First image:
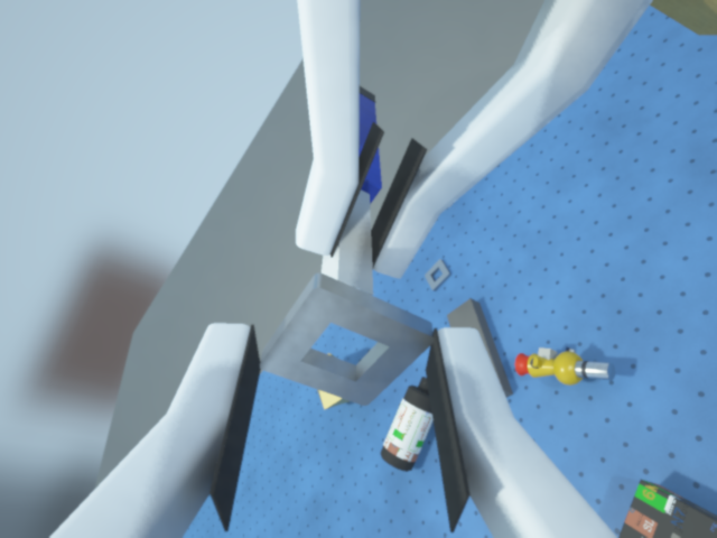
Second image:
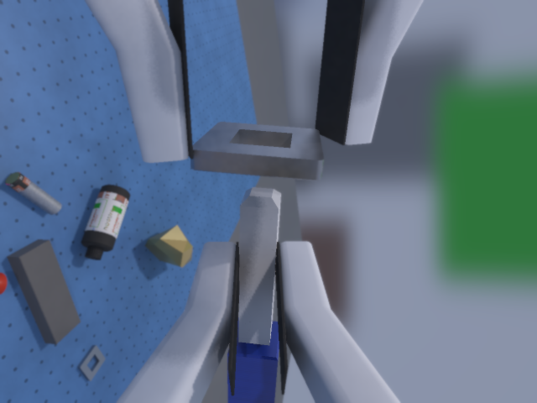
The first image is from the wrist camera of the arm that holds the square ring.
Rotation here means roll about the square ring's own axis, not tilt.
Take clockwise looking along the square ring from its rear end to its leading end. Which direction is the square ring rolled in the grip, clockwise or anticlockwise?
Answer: clockwise
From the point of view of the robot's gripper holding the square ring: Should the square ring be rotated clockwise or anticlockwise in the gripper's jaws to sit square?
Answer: anticlockwise
